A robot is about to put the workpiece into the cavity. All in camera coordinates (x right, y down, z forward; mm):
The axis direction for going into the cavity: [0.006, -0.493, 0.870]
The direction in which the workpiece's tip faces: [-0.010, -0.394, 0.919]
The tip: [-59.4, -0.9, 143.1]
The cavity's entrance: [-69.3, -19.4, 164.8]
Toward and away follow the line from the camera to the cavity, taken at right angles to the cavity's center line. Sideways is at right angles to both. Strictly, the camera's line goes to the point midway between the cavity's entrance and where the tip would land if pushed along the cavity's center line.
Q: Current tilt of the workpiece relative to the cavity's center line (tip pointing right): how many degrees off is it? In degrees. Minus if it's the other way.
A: 3.8

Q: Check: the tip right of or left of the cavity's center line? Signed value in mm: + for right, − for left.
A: 11

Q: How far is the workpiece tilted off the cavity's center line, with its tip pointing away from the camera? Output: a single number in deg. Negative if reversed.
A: 5.2
